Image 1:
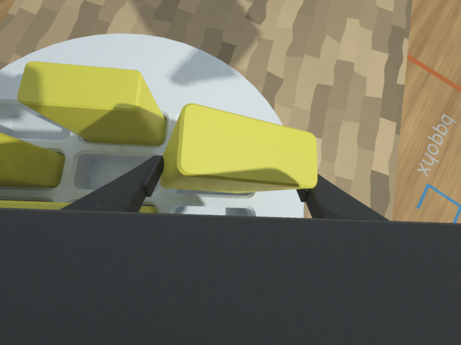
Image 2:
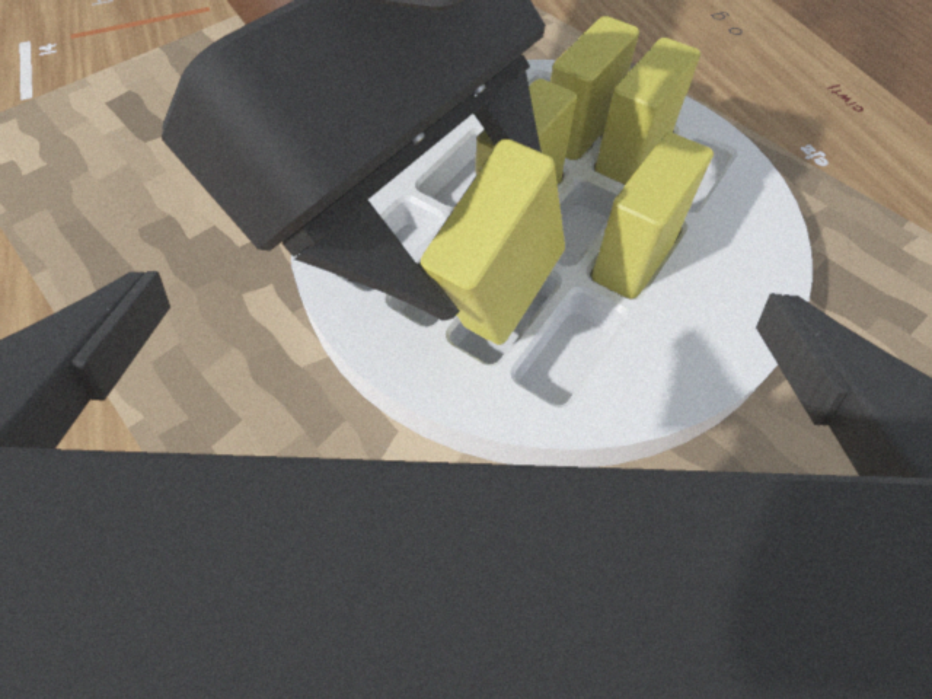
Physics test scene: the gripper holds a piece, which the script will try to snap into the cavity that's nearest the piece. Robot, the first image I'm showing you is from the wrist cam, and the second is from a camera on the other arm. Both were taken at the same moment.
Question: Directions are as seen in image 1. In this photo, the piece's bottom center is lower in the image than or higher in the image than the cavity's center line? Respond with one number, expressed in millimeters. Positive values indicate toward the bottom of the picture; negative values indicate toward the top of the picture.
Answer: 0
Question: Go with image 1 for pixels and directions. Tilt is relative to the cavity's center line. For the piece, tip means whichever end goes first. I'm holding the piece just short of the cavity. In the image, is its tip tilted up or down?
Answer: Up
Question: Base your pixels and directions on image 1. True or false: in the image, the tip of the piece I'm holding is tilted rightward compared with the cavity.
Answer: False
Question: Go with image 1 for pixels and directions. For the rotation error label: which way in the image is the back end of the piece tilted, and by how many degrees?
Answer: Right, 19°
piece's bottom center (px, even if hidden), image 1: [205, 173]
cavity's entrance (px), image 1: [213, 176]
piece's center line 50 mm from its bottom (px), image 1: [240, 158]
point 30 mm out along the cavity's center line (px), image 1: [214, 167]
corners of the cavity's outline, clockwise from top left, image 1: [174, 157], [253, 161], [253, 196], [171, 192]
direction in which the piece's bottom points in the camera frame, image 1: [-0.40, 0.12, 0.91]
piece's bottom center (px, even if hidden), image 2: [514, 284]
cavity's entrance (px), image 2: [505, 306]
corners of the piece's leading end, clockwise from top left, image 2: [525, 226], [565, 245], [502, 345], [462, 323]
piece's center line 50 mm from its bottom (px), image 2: [494, 230]
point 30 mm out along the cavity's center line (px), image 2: [510, 263]
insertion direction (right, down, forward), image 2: [-0.01, 0.54, 0.84]
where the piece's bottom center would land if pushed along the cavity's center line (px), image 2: [512, 298]
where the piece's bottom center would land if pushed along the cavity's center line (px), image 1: [205, 176]
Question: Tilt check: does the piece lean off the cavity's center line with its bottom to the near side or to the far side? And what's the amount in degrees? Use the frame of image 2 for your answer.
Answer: far side, 16°
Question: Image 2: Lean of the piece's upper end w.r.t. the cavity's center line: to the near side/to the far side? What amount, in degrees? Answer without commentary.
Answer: near side, 16°
